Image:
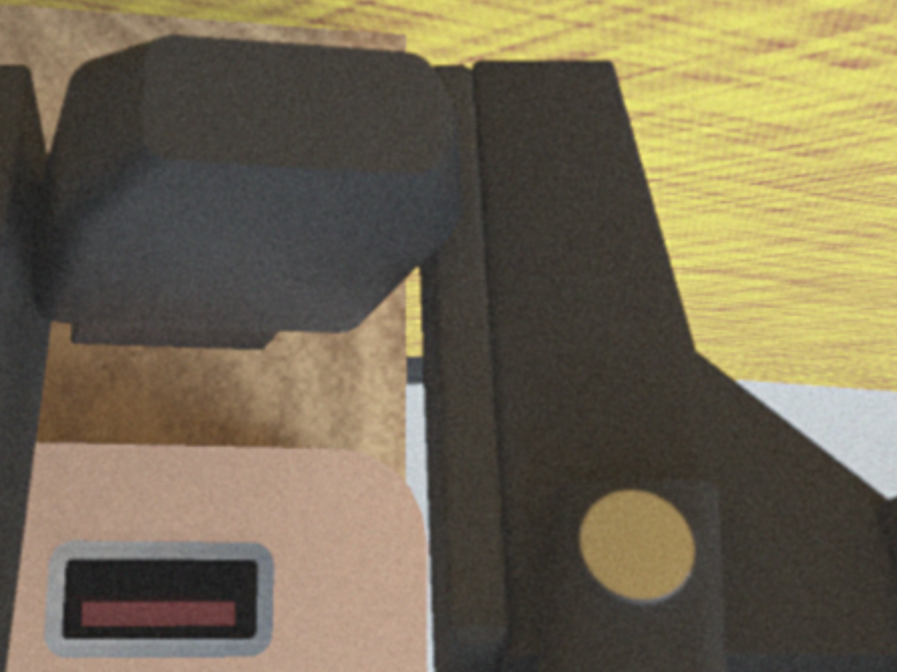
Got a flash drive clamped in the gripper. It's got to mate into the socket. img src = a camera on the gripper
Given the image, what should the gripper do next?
Swing the flash drive's back end 8.3 deg toward the bottom of the picture, pivoting on its tip. Move the flash drive 1.2 mm to the right and 16.8 mm toward the bottom of the picture. Then slide it straight in.
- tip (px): (169, 311)
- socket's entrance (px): (161, 598)
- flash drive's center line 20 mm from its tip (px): (228, 214)
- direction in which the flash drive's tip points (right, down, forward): [-0.23, 0.44, 0.87]
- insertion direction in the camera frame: [-0.23, 0.31, 0.92]
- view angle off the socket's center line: 8.4 deg
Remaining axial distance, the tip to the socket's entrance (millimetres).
Unclear from nearly end-on: roughly 0 to 12 mm. A look from the side would settle it.
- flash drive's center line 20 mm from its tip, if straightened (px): (225, 270)
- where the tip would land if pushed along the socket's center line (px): (152, 324)
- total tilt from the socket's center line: 8.4 deg
